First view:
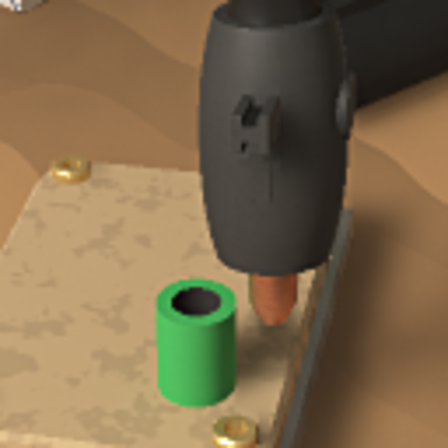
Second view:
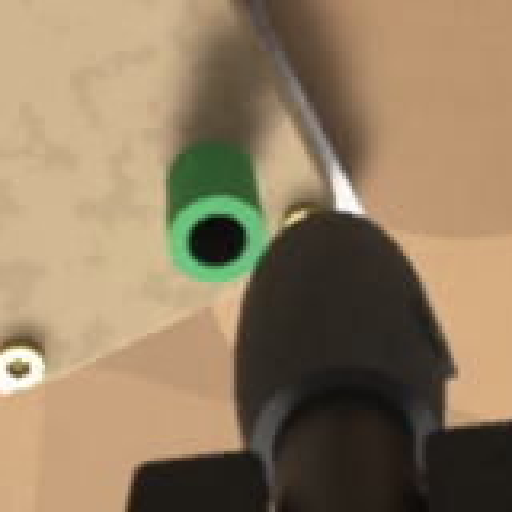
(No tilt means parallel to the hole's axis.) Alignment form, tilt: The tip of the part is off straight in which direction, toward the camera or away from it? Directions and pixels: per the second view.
The tip is off straight by 8.4° away from the camera.

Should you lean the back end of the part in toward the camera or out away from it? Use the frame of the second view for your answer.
away

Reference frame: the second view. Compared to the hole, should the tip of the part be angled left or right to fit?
Left.

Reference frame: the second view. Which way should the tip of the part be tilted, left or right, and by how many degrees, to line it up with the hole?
Left, 5.5 degrees

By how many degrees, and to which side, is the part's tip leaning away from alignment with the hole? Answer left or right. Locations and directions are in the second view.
5.5 degrees, right

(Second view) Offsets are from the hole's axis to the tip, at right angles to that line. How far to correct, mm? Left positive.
12.3 mm

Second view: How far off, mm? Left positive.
-12.3 mm

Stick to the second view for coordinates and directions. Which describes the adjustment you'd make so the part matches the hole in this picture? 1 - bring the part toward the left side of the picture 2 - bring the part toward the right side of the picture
1
